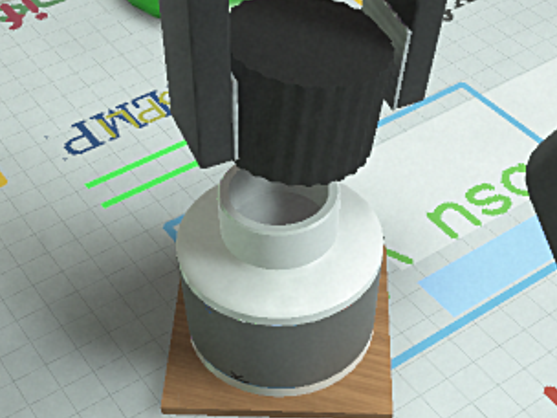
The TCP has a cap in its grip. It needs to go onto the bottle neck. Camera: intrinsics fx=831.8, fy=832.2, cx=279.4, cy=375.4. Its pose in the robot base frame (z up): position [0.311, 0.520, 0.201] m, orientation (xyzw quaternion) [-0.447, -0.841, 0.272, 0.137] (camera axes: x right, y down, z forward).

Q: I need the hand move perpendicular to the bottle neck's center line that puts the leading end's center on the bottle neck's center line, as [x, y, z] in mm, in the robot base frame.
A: [3.6, -2.0, 0.0]
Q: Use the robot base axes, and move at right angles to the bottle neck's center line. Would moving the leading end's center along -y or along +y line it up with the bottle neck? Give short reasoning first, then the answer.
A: Move right ≈ -3.7 mm, along [-0.57, 0.82, 0.00]
Move to the far side ≈ -1.9 mm, along [-0.82, -0.57, 0.00]
y: -3.7 × 0.82 + -1.9 × -0.57 = -2.0 mm
Final answer: -y
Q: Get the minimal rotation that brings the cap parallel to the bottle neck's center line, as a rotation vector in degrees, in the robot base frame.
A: [4, 7, 0]
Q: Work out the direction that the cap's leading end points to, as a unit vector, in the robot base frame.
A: [0.12, -0.08, -0.99]
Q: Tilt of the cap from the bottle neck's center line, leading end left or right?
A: left
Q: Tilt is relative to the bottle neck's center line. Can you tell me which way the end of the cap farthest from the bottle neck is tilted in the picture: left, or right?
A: Right
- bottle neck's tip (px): (278, 189)
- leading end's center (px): (292, 134)
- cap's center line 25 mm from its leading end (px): (307, 37)
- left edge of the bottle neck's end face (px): (219, 190)
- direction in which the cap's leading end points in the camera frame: [-0.11, 0.62, 0.78]
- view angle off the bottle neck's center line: 48°
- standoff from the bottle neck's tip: 15.5 mm
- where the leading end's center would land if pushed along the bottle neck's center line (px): (292, 184)
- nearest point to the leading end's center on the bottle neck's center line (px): (277, 140)
